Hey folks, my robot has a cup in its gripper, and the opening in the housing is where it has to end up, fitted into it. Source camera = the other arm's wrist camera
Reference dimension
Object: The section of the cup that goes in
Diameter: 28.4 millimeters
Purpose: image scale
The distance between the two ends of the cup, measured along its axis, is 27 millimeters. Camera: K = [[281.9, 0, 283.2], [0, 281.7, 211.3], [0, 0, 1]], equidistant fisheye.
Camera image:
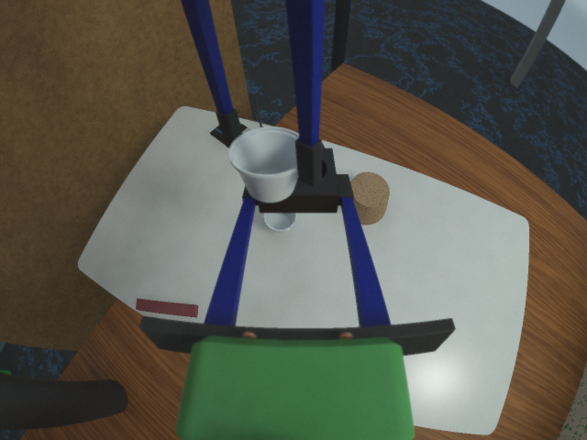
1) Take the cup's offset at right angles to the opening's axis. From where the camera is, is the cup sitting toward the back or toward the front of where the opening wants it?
front
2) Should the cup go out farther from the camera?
Yes
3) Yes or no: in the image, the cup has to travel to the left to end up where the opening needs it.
No
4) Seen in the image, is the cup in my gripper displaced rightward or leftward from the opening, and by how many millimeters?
Leftward, 18.5 mm
